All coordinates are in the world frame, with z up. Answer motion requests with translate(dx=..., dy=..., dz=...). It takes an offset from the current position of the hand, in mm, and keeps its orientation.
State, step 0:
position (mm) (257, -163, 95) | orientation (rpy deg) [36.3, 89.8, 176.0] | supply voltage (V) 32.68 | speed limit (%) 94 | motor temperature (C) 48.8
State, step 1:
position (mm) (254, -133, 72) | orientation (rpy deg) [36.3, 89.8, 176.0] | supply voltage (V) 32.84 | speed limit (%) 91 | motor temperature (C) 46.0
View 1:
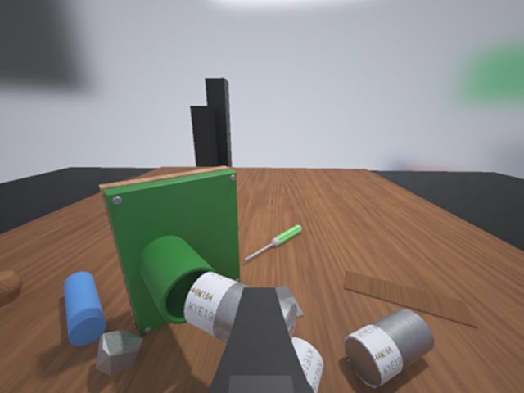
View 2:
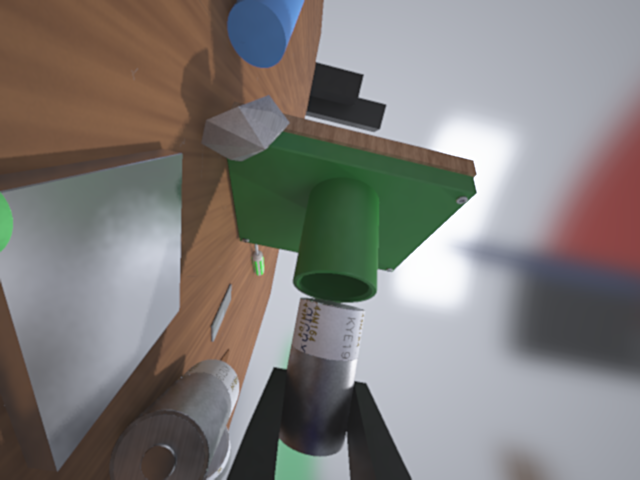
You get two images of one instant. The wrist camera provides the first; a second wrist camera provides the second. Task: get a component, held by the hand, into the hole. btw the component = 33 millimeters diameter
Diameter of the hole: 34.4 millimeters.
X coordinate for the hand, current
254

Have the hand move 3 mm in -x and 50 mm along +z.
translate(dx=-3, dy=0, dz=50)
